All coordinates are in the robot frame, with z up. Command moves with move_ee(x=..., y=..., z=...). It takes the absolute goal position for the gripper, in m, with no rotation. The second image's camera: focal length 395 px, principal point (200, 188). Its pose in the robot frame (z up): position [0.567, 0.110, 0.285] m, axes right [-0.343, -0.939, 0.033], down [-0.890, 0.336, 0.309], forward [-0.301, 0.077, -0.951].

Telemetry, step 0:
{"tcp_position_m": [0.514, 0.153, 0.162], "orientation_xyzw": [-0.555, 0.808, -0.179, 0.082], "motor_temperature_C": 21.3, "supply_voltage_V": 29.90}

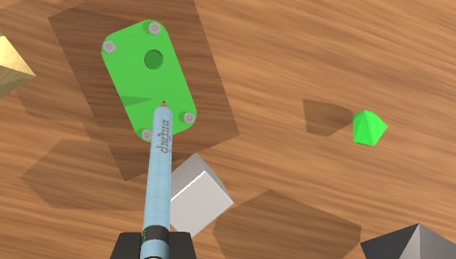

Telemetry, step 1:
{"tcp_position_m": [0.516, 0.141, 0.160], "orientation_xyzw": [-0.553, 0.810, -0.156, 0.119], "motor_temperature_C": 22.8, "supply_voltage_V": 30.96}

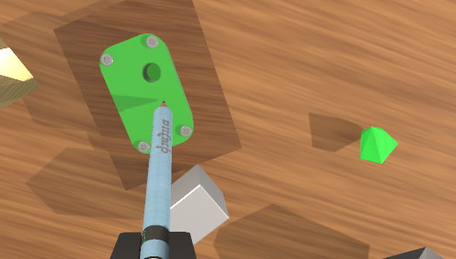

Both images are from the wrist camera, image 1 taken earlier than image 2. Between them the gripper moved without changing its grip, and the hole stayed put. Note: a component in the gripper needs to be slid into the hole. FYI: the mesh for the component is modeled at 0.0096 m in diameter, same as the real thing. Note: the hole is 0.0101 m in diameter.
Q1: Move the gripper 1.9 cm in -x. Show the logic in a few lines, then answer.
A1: Now at [0.516, 0.141, 0.160]
Move by [-0.019, 0.000, 0.000]
x: 0.516 - 0.019 = 0.497
y: 0.141 + 0.000 = 0.141
z: 0.160 + 0.000 = 0.160
Answer: move_ee(x=0.497, y=0.141, z=0.160)

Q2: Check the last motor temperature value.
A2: 22.8 C
